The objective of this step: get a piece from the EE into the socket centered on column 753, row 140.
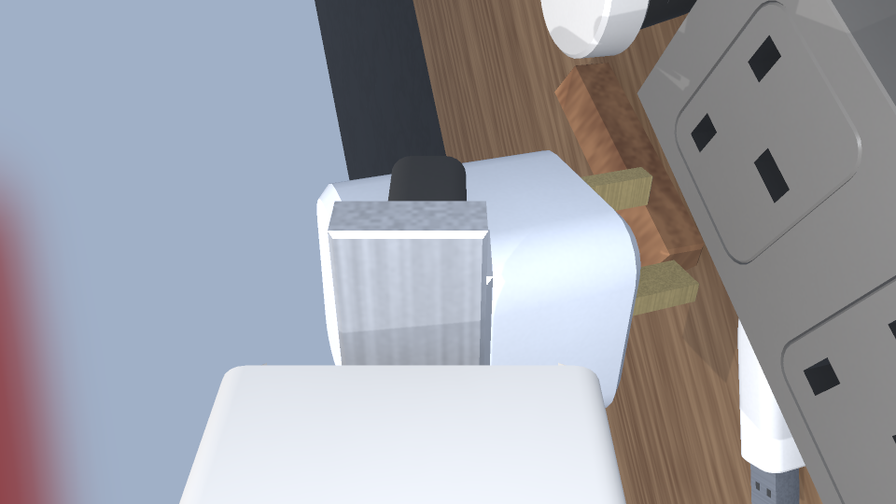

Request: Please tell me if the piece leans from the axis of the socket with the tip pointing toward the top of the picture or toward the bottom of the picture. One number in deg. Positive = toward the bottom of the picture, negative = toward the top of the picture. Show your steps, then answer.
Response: Tip at [664, 258]
30 mm back along its center line: [522, 288]
If it were straight, that would be at [521, 284]
The difference has a component of 4.0 px toward the bottom of the picture
At about 5.5 px/mm, that's 4.0 / 5.5 = 0.7 mm
Its rear end leans asin(0.7 / 30) = 1° that way, so its tip points toward the top of the picture
So: -1
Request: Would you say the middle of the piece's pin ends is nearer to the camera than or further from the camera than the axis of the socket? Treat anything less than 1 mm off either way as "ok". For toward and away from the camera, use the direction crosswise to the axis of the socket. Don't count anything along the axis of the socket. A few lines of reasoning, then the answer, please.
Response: Tip at [664, 258], socket at [753, 140]
Gap along the axis ≈ 12.9 mm
Pushed straight in, it lands at [720, 248]
Its miss has a component of 49.1 px further from the camera
Scale that way ≈ 3.42 px/mm
Offset = 49.1 / 3.42 = 14.4 mm
So: further
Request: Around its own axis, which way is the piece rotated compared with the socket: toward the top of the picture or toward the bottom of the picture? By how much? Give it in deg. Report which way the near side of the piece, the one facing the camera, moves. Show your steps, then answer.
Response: Across its tip, its midline runs from [652, 315] to [677, 194]
Matched to the socket, that would run from [635, 288] to [698, 222]
So it's rolled about 30° toward the top of the picture
So: up, 30°
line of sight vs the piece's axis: 58°
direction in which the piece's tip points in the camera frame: [0.94, -0.18, 0.30]
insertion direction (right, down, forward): [0.94, -0.15, 0.30]
